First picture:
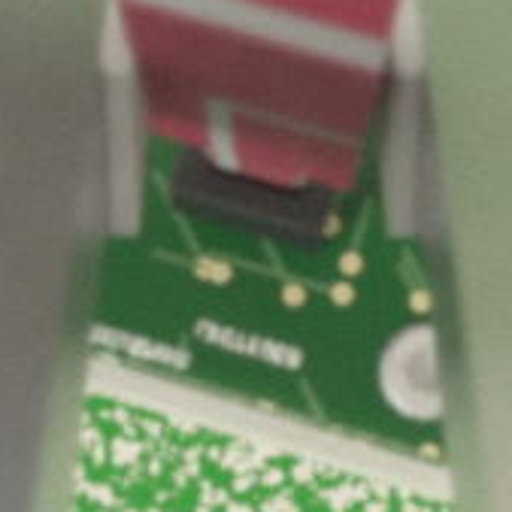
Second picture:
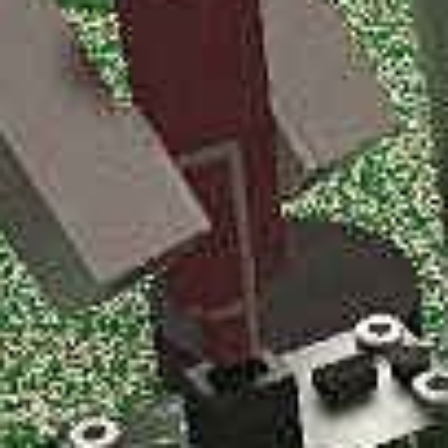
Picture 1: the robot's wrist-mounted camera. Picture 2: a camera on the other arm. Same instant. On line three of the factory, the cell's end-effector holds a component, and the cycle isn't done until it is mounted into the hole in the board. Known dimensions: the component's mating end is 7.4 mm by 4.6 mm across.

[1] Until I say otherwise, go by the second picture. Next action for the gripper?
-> It's lined up and straight, so guide it straight in.

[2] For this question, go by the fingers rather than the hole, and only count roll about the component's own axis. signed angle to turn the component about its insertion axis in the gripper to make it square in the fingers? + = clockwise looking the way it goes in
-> -16°
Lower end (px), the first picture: [262, 146]
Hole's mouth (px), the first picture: [261, 154]
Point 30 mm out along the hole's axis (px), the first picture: [263, 66]
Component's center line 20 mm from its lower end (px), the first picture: [262, 89]
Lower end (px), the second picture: [234, 352]
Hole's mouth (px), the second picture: [236, 372]
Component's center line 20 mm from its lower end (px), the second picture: [214, 202]
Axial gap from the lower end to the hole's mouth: 3 mm
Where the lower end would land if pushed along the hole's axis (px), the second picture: [236, 372]
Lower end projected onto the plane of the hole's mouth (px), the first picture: [262, 153]

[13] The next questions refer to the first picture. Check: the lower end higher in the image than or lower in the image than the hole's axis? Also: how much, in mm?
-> 0 mm
